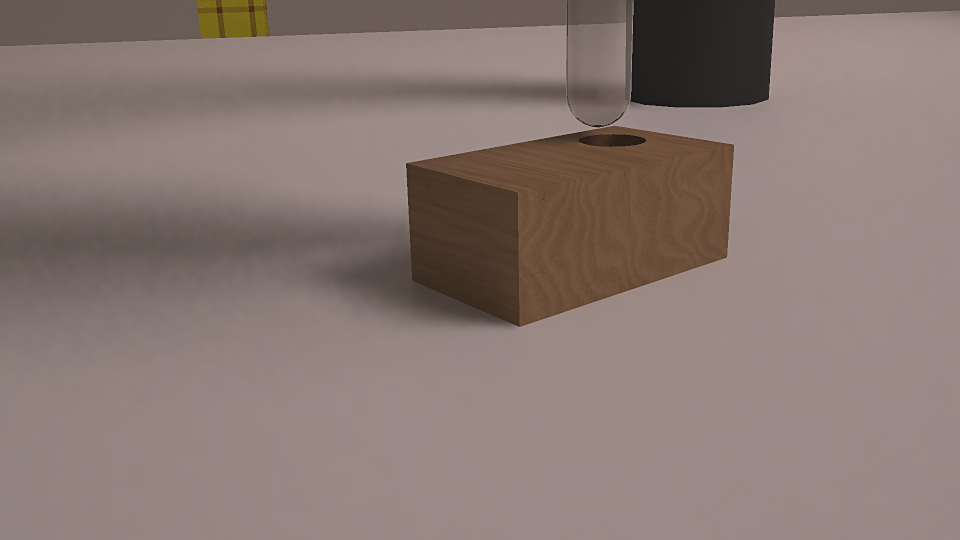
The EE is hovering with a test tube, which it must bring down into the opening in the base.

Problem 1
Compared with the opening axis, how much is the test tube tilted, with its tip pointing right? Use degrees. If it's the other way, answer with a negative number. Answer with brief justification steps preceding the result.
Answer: Tip at [598, 126]
20 mm back along its center line: [599, 38]
If it were straight, that would be at [599, 38]
The difference has a component of 0.0 px left
At about 4.45 px/mm, that's 0.0 / 4.45 = 0.0 mm
Its top leans asin(0.0 / 20) = 0° that way
Answer: 0
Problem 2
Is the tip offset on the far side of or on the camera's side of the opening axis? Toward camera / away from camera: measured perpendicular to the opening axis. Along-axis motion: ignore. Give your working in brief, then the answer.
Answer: Tip at [598, 126], opening at [612, 140]
Gap along the axis ≈ 2.7 mm
Pushed straight in, it lands at [597, 137]
Its miss has a component of 2.7 px away from the camera
Scale that way ≈ 0.79 px/mm
Offset = 2.7 / 0.79 = 3.4 mm
Answer: far side
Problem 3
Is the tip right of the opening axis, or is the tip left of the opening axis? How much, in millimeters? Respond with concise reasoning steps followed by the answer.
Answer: Tip at [598, 126], opening at [612, 140]
Gap along the axis ≈ 2.7 mm
Pushed straight in, it lands at [597, 137]
Its miss has a component of 14.4 px left
Scale that way ≈ 4.34 px/mm
Offset = 14.4 / 4.34 = 3.3 mm
Answer: left, 3.3 mm
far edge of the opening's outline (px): [612, 134]
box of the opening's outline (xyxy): [578, 134, 646, 146]
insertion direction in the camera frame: [0.03, 0.95, 0.32]
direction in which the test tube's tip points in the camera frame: [0.03, 0.95, 0.32]
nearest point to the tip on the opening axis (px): [612, 128]
